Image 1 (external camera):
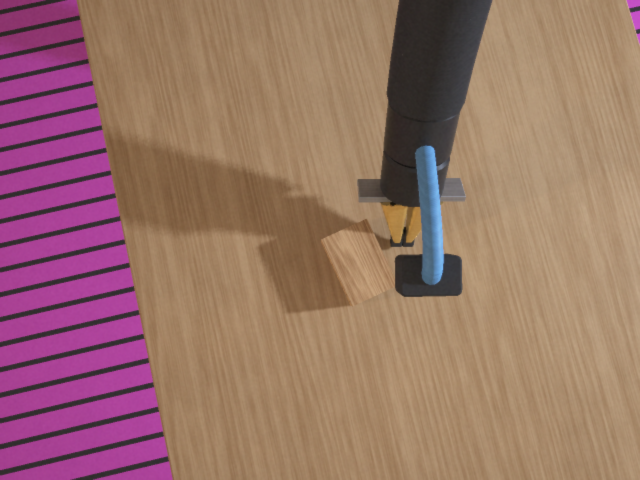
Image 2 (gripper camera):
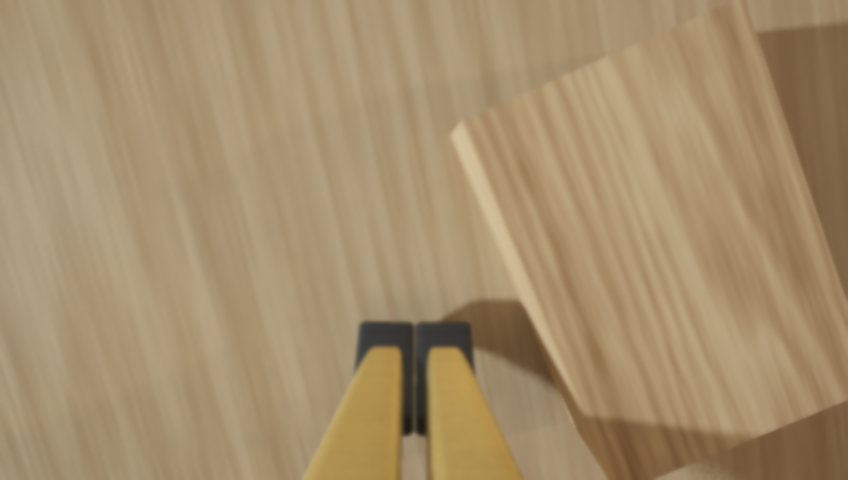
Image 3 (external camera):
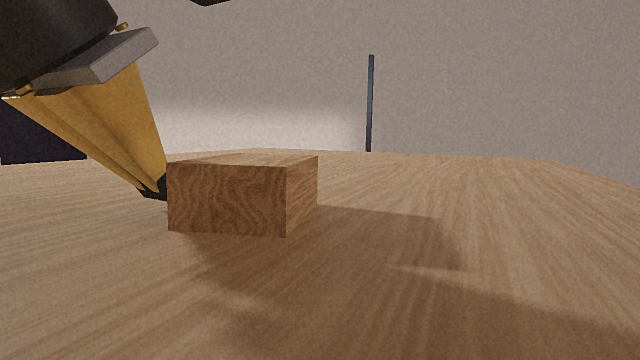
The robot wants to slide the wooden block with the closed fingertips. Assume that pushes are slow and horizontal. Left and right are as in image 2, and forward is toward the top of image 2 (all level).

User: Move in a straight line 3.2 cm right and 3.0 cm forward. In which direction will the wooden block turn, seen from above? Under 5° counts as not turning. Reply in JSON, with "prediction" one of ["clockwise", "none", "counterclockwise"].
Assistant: {"prediction": "clockwise"}

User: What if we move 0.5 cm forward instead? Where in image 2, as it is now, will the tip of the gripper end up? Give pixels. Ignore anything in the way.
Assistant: (415, 309)
